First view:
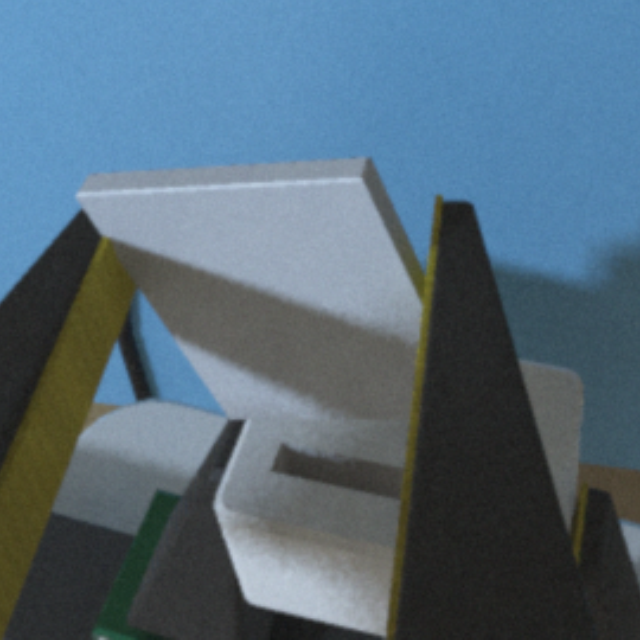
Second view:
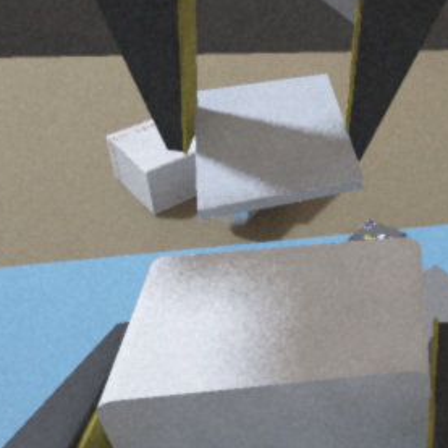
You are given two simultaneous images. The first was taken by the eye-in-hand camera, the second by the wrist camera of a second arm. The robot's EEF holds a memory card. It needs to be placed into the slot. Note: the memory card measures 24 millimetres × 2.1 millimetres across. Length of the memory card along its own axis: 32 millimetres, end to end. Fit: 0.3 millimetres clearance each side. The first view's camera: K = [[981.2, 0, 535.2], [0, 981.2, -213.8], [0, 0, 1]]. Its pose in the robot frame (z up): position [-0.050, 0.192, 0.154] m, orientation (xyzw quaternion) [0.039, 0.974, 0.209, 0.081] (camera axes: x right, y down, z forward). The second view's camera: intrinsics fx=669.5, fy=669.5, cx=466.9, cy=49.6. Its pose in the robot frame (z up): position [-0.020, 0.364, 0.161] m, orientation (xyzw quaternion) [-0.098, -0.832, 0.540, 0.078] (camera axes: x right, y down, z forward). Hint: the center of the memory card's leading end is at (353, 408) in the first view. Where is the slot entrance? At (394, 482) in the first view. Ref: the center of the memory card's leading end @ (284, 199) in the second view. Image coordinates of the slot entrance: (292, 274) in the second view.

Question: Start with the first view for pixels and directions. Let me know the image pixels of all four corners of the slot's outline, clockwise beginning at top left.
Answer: (281, 441), (519, 493), (514, 525), (270, 471)
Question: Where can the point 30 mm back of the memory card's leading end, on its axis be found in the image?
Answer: (228, 192)
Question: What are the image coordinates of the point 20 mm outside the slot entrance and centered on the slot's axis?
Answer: (379, 372)
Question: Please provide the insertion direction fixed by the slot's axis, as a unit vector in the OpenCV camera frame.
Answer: [-0.01, 0.85, 0.52]
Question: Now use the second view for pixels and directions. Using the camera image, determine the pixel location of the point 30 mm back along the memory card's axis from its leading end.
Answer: (264, 92)
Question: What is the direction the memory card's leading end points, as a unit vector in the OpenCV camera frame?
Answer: [0.35, 0.48, -0.80]
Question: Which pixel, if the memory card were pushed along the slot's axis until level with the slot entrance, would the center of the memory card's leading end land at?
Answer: (271, 273)
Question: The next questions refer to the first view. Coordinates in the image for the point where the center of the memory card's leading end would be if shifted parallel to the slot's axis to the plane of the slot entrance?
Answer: (365, 482)
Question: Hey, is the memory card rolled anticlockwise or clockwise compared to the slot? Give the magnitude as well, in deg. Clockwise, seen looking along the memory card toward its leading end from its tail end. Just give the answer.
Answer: Anticlockwise, 4 degrees
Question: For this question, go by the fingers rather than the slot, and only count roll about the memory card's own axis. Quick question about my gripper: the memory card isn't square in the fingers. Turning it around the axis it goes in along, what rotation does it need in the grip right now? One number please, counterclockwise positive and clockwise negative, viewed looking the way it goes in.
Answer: 7°
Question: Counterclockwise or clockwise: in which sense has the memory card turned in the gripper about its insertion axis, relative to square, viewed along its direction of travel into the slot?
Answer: Clockwise
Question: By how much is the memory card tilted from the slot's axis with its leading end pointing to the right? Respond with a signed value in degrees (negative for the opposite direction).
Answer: 13
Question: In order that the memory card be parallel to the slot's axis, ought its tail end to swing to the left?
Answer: No
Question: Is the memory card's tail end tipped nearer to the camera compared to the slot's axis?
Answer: No
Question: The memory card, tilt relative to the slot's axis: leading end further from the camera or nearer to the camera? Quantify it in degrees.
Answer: Nearer, 6 degrees
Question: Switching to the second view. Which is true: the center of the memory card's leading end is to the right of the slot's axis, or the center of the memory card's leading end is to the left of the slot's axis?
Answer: Left
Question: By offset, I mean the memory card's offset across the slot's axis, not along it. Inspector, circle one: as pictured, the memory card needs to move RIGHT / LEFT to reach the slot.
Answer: Right
